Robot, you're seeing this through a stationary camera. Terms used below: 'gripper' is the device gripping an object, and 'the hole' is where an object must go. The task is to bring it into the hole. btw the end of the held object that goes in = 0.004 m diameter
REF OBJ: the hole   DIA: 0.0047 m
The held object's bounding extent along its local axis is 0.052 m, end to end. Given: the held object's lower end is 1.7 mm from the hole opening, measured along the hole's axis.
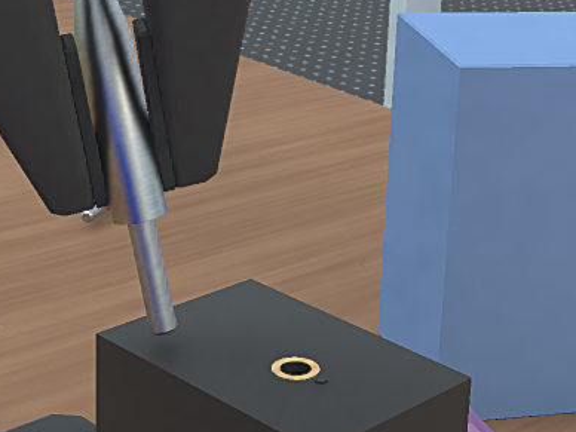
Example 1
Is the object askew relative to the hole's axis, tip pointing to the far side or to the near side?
near side
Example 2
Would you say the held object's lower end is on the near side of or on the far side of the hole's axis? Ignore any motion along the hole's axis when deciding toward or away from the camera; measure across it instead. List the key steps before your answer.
Tip at [164, 331], hole at [295, 368]
Gap along the axis ≈ 1.7 mm
Pushed straight in, it lands at [164, 342]
Its miss has a component of 25.2 px to the far side
Scale that way ≈ 3.11 px/mm
Offset = 25.2 / 3.11 = 8.1 mm
Answer: far side
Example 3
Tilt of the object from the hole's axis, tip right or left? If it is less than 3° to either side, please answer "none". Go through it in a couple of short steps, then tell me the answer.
Tip at [164, 331]
30 mm back along its center line: [123, 136]
If it were straight, that would be at [167, 137]
The difference has a component of 45.9 px left
At about 7.13 px/mm, that's 45.9 / 7.13 = 6.4 mm
Its upper end leans asin(6.4 / 30) = 12° that way, so its tip points right
Answer: right
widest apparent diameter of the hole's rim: 32 px
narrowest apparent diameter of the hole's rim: 15 px
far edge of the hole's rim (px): [295, 361]
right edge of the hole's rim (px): [311, 368]
